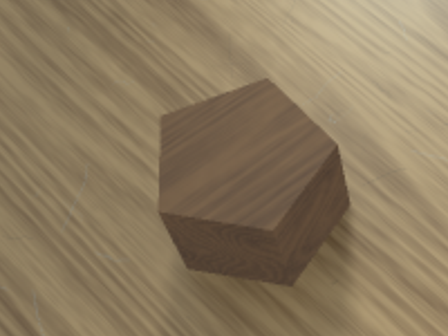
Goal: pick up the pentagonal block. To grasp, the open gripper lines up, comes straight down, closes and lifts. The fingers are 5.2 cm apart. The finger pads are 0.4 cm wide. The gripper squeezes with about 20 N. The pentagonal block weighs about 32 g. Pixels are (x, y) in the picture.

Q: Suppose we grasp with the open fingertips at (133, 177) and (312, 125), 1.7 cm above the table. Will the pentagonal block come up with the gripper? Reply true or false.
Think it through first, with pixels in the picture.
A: Way in: clear.
The fingers overlap it by 1.5 cm from their tips.
Width at the pads: 3.6 cm
Once gripped, the pads press on it about 20° from head-on.
Weight: about 32 g
Center of mass: (250, 185), 1.3 cm horizontally from the middle of where it's gripped
The pads can hold that.
Answer: true
